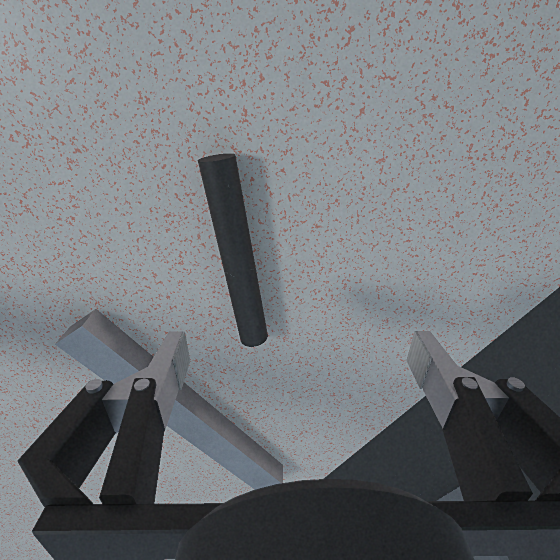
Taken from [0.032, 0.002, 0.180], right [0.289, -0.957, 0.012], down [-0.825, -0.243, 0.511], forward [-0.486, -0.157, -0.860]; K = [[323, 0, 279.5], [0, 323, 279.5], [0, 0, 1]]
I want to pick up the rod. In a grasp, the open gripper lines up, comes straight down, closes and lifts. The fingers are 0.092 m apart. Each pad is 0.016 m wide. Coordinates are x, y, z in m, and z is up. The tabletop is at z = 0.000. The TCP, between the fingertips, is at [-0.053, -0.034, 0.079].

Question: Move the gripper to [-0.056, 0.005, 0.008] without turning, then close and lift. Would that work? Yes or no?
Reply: Yes

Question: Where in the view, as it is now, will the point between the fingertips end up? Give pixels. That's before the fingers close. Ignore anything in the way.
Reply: [228, 252]

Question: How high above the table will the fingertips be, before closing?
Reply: 0.008 m
